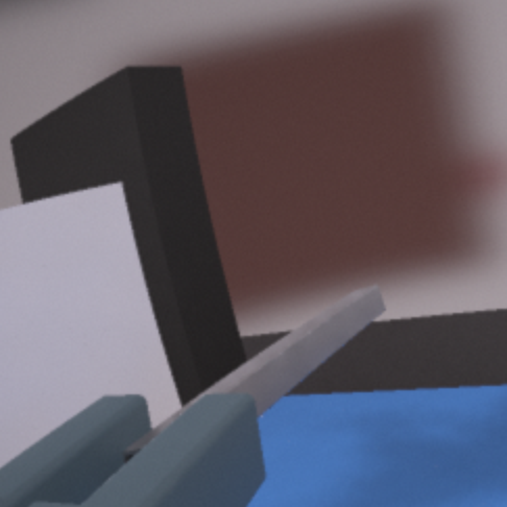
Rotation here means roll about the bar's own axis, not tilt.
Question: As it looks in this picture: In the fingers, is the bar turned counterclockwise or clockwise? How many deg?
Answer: Counterclockwise, 15 degrees

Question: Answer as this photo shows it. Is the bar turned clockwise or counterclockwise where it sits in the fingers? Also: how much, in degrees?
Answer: Counterclockwise, 15 degrees
